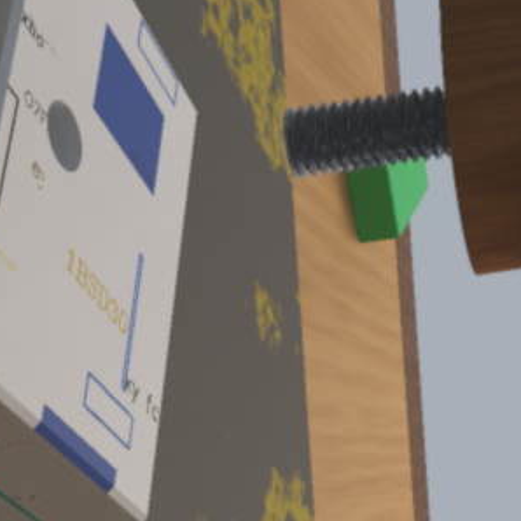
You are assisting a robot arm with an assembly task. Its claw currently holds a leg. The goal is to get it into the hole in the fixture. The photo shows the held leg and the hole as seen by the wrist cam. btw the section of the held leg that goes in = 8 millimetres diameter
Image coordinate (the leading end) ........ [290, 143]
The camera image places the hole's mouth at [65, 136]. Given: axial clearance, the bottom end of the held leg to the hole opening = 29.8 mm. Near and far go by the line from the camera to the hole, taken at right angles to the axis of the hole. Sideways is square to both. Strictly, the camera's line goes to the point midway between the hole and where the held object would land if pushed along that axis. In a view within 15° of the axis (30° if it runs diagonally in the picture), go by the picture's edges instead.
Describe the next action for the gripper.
Tilt the leg's rear end 3° toward the viewer, pivoting on its leading end. Shift the leg 4.8 mm toward the top of the picture and 4.9 mm away from the viewer. Then guide it straight in.
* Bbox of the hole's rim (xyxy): [47, 99, 82, 172]
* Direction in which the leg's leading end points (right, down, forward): [-0.97, 0.07, 0.22]
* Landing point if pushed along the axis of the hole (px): [55, 179]
